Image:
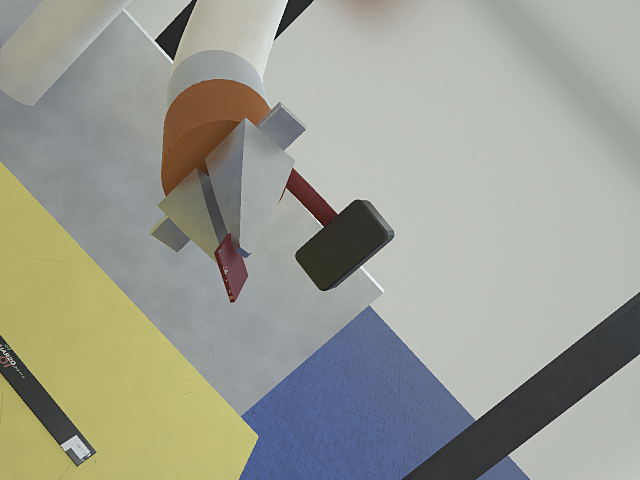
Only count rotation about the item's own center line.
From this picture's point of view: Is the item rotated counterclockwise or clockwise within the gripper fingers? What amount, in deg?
Clockwise, 28.4 deg
